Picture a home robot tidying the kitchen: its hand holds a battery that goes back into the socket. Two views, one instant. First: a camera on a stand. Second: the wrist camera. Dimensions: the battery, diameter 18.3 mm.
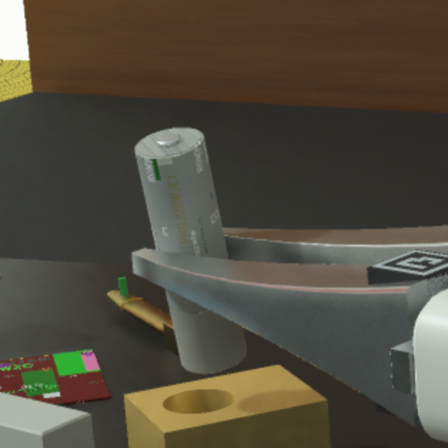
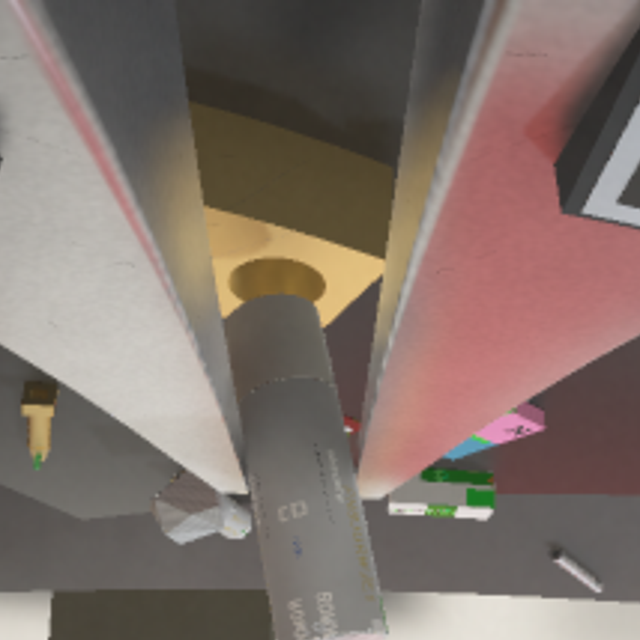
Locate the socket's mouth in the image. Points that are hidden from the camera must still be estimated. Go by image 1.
[198, 401]
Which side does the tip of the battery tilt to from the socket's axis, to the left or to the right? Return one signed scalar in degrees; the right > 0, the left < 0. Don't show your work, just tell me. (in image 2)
-12
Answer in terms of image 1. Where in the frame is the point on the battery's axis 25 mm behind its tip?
[197, 277]
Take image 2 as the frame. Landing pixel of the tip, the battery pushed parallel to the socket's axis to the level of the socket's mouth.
[276, 263]
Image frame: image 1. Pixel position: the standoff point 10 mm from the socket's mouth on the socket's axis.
[195, 367]
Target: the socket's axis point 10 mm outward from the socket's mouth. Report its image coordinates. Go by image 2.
[273, 323]
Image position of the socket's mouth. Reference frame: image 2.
[276, 285]
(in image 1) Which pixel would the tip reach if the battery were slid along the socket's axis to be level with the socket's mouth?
[218, 406]
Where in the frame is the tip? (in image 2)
[271, 321]
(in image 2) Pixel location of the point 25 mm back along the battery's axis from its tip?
[292, 431]
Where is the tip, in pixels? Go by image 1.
[214, 357]
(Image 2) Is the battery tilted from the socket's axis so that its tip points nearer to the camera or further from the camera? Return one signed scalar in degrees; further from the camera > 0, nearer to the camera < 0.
5
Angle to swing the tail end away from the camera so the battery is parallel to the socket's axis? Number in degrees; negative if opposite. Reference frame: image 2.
5
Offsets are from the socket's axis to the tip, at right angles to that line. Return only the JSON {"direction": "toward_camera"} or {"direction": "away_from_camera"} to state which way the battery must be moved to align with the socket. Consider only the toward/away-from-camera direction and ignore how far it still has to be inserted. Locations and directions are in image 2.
{"direction": "away_from_camera"}
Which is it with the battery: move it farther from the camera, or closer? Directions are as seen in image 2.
Move it farther from the camera, 7.9 mm.
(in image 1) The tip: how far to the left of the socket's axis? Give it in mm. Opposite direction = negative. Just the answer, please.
-5.3
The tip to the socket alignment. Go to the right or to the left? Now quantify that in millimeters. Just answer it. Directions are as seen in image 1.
5.3 mm left
